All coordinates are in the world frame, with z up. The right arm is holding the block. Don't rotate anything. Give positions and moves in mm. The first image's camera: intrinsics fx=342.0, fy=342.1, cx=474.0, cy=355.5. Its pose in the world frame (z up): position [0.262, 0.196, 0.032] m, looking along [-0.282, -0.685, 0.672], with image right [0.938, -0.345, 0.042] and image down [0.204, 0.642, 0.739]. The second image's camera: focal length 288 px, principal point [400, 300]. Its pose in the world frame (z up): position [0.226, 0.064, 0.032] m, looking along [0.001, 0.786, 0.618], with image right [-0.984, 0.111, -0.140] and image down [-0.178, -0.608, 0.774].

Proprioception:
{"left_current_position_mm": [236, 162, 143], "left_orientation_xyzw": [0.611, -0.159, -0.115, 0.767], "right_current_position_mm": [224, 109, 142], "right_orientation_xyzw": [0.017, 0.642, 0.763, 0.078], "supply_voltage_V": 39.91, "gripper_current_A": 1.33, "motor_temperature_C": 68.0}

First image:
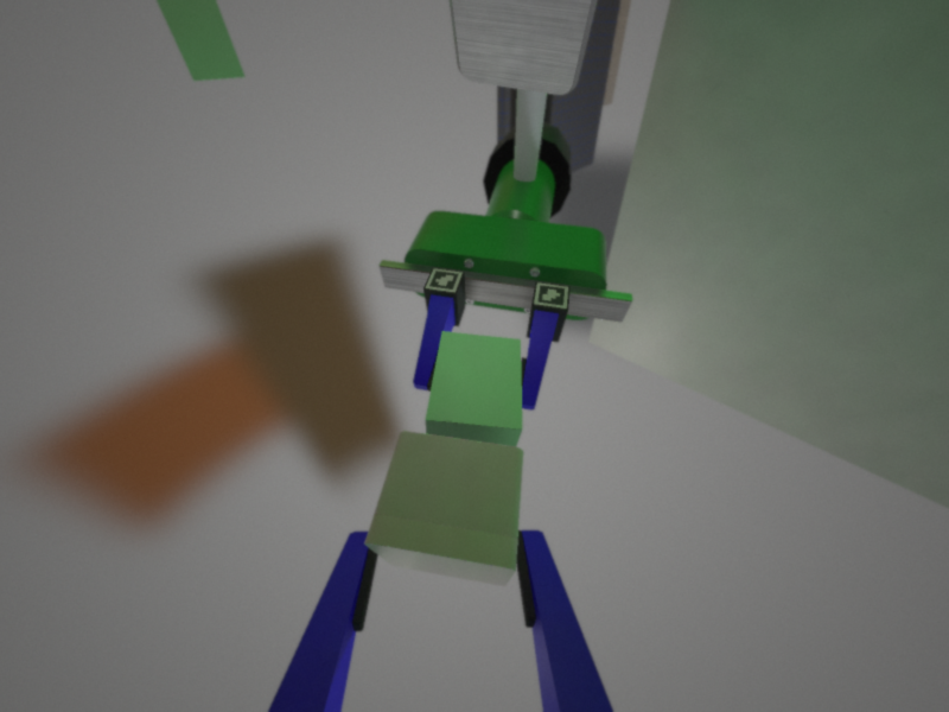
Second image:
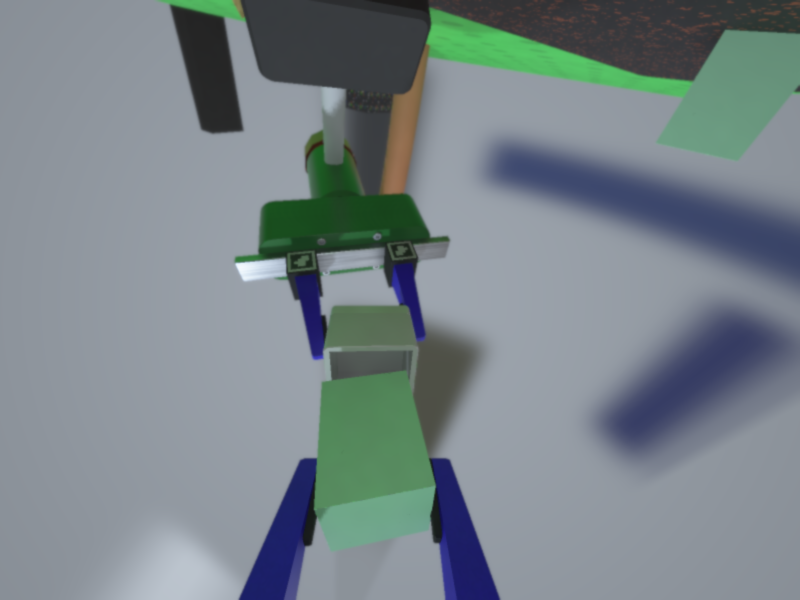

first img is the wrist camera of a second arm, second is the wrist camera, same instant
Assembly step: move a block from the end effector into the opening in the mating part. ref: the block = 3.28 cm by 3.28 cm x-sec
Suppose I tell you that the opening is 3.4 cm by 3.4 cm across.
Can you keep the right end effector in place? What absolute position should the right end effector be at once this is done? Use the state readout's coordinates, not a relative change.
[224, 109, 142]

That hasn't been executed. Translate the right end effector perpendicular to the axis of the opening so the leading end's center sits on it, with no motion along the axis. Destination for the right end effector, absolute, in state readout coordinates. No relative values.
[223, 110, 138]
